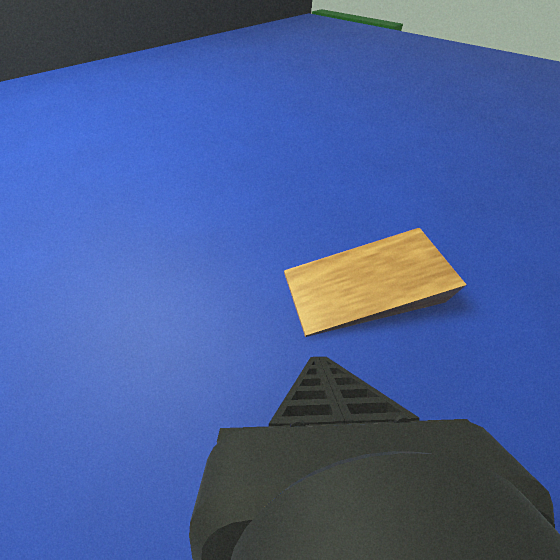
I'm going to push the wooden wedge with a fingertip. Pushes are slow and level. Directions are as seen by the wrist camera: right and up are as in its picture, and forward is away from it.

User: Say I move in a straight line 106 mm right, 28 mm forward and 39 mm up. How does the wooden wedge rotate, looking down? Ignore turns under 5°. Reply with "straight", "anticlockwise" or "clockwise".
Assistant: straight

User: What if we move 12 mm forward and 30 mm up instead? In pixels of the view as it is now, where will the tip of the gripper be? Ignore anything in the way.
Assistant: [315, 309]

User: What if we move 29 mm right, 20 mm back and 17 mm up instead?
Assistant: [387, 345]

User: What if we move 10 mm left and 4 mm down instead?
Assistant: [300, 373]

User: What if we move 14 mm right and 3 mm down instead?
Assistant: [343, 370]
